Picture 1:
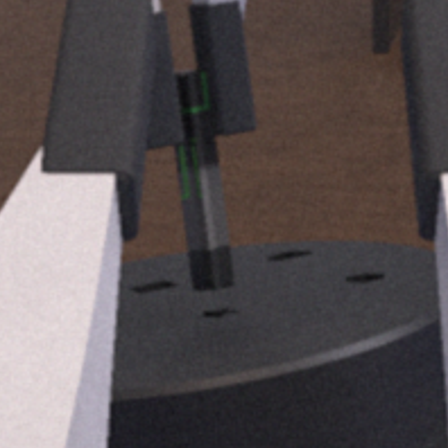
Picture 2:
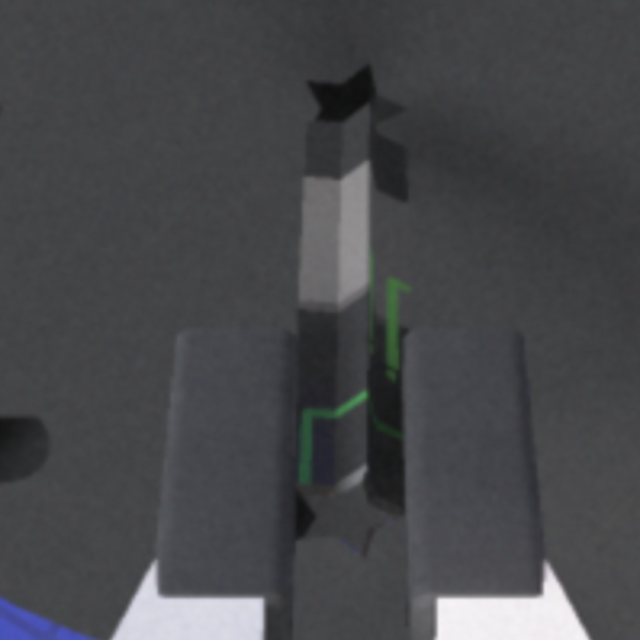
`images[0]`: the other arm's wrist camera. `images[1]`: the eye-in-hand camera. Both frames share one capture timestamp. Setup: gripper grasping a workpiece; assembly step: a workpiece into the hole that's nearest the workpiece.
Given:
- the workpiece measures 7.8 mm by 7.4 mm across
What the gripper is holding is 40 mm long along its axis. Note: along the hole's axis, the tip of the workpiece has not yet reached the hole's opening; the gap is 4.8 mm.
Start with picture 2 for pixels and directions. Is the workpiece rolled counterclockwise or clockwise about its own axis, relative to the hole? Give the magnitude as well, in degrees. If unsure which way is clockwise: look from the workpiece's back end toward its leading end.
0 degrees

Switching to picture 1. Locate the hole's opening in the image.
[217, 313]

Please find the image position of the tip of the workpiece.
[213, 288]

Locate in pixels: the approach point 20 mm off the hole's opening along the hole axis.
[202, 206]

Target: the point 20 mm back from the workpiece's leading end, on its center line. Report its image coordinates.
[199, 181]

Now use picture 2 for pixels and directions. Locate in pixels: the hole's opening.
[351, 109]

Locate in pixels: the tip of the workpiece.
[351, 143]

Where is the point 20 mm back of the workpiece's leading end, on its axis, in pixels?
[349, 309]

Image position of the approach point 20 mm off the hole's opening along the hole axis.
[351, 266]

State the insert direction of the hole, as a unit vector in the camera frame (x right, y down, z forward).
[0.00, -0.66, 0.76]

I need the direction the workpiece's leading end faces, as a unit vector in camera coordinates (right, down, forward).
[0.01, -0.66, 0.75]

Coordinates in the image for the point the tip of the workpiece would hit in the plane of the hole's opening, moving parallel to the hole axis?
[351, 109]

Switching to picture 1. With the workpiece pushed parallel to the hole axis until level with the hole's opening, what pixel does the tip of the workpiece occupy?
[217, 313]
